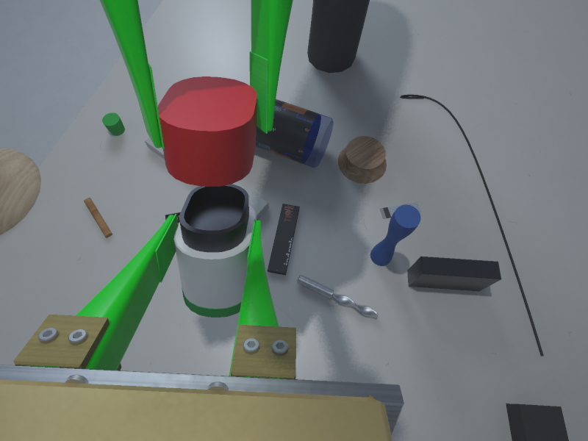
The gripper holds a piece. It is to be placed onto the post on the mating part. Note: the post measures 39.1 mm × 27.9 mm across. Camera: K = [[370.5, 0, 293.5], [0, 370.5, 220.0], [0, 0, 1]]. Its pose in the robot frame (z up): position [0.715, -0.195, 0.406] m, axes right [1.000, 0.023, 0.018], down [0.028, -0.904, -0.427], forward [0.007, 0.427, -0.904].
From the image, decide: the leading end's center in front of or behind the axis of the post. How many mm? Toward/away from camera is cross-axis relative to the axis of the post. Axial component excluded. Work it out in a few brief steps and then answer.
Leading end at [213, 153], post at [215, 206]
Gap along the axis ≈ 24.6 mm
Pushed straight on, it lands at [216, 203]
Its miss has a component of 2.9 px away from the viewer
Scale that way ≈ 1.28 px/mm
Offset = 2.9 / 1.28 = 2.3 mm
Answer: 2.3 mm behind

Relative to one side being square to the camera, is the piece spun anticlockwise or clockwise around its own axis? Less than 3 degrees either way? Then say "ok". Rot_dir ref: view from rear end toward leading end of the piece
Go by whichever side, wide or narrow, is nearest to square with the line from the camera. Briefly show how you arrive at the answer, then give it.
Across its leading end, its midline runs from [171, 150] to [253, 157]
Square to the camera, that would run from [170, 154] to [253, 153]
So it's rolled about 12° clockwise
Answer: clockwise

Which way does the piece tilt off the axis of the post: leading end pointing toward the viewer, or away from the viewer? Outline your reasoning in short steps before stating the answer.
Leading end at [213, 153]
20 mm back along its center line: [210, 108]
If it were straight, that would be at [209, 106]
The difference has a component of 1.8 px toward the viewer
At about 0.99 px/mm, that's 1.8 / 0.99 = 1.8 mm
Its rear end leans asin(1.8 / 20) = 5° that way, so its leading end points away from the viewer
Answer: away

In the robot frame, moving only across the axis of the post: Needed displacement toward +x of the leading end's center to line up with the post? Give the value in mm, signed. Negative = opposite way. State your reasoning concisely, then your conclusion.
Move to the right ≈ -0.5 mm, along [0.98, 0.17, -0.13]
Move away from the viewer ≈ -2.3 mm, along [-0.22, 0.87, -0.44]
x: -0.5 × 0.98 + -2.3 × -0.22 = 0.0 mm
Answer: 0.0

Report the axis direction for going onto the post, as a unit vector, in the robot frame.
[-0.04, -0.46, -0.89]

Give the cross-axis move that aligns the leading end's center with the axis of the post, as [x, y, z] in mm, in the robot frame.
[0.0, -2.1, 1.1]

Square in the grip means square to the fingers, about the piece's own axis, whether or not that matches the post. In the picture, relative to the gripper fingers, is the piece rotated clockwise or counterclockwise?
It's rotated clockwise.

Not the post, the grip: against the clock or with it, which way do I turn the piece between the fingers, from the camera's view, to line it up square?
against

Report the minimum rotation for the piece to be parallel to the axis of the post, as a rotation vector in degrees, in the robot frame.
[-5, -1, 1]

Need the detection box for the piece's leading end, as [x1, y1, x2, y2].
[166, 126, 255, 187]

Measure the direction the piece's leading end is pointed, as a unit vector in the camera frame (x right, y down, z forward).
[-0.10, 0.74, 0.67]

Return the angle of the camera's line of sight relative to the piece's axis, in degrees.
57

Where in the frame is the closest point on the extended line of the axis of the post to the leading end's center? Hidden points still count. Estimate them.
[212, 156]
